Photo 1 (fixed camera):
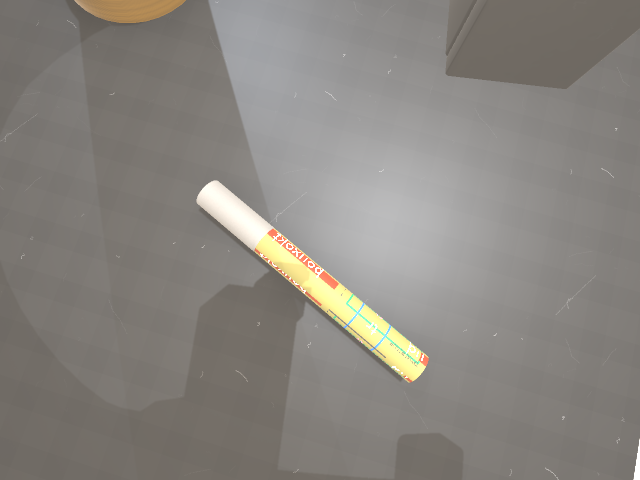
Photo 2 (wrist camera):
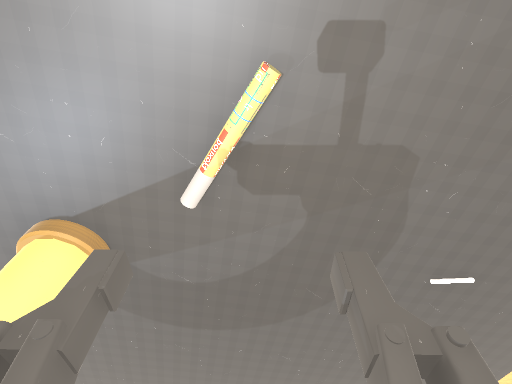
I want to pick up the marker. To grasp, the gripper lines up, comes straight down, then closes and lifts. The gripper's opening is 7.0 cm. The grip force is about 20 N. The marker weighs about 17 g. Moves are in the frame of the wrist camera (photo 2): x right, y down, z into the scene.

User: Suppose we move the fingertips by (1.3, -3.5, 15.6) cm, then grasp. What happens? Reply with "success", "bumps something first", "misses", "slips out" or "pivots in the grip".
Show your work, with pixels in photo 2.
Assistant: Open fingertips: (222, 180) and (300, 180)
Their height above the table: 0.7 cm
Way in: a finger hits the marker at (208, 179).
Answer: bumps something first

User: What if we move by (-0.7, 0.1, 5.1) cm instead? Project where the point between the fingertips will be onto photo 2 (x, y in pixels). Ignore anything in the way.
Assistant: (226, 240)

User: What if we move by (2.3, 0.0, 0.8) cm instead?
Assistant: (294, 257)

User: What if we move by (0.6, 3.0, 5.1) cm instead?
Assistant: (250, 294)

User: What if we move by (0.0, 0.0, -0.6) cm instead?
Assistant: (228, 268)
